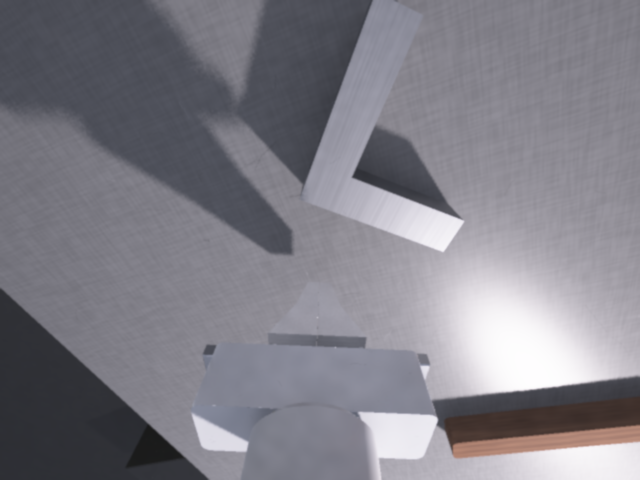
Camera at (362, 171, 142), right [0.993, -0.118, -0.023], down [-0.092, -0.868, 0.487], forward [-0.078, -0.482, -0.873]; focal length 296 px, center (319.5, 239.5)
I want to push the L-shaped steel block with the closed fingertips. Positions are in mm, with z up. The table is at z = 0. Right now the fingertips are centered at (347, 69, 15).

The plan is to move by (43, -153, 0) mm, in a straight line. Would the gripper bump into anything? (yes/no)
no
